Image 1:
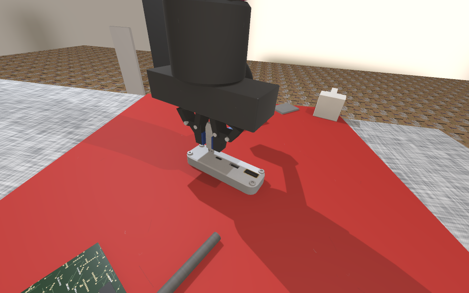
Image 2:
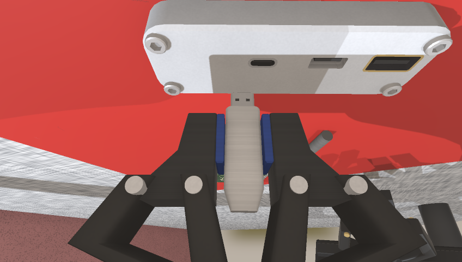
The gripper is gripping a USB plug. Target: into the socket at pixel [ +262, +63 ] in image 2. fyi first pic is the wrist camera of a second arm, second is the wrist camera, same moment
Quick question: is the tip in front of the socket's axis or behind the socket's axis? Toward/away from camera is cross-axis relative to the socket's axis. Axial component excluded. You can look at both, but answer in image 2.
Behind
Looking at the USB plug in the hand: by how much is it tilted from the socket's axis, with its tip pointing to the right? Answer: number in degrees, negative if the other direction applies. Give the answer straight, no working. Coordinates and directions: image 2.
1
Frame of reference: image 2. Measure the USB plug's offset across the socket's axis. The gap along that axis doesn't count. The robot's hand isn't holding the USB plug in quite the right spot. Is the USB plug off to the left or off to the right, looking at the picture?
It's off to the left.
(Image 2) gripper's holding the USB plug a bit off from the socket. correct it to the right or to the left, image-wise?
to the right
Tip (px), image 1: [211, 152]
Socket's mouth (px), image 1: [218, 158]
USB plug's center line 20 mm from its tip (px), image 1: [210, 138]
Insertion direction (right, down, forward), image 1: [-0.06, 0.82, 0.57]
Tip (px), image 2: [242, 94]
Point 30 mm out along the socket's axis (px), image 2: [269, 139]
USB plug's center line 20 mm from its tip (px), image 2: [243, 145]
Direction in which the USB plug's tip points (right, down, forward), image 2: [0.01, -0.89, 0.45]
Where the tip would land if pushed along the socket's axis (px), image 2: [241, 73]
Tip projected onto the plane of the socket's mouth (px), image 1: [211, 158]
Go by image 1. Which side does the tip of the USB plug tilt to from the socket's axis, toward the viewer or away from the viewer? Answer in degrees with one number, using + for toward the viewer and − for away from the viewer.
0
